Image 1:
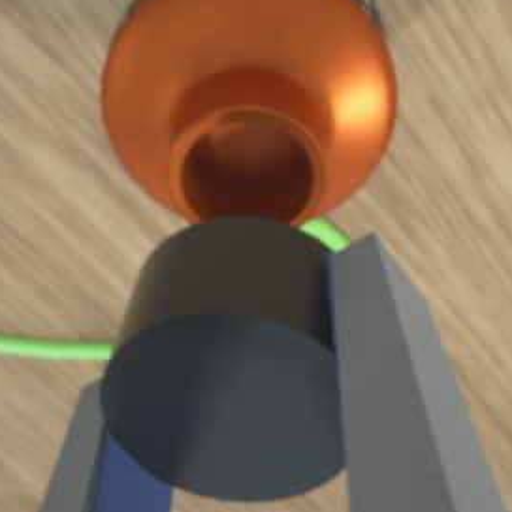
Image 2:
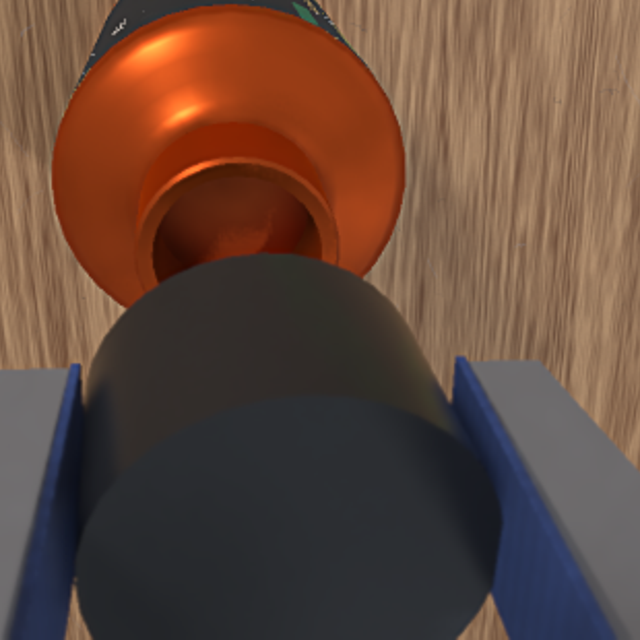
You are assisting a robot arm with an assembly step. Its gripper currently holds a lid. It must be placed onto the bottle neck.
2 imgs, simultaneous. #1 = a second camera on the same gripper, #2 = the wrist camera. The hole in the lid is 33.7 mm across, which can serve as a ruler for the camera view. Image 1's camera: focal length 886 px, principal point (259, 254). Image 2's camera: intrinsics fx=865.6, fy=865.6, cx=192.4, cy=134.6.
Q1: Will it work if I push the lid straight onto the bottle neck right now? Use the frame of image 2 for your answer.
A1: Not yet. Swing the lid's tail end 4.0 degrees to the left and 3.9 degrees toward the viewer, pivoting on its leading end. Shift the lid 1.6 mm away from the viewer. Then push it straight on.
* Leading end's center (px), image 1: (249, 313)
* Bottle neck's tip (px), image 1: (247, 180)
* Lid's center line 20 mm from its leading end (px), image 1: (233, 403)
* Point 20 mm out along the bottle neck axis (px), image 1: (245, 241)
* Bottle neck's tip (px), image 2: (237, 255)
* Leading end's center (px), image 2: (254, 400)
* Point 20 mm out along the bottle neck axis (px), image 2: (245, 325)
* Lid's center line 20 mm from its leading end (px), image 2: (287, 548)
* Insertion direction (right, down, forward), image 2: [0.00, -0.32, 0.95]
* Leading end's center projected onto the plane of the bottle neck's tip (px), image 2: (236, 246)
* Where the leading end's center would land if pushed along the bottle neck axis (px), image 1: (251, 186)
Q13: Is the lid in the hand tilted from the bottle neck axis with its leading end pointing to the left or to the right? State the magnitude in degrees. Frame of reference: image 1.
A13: Right, 5.6 degrees
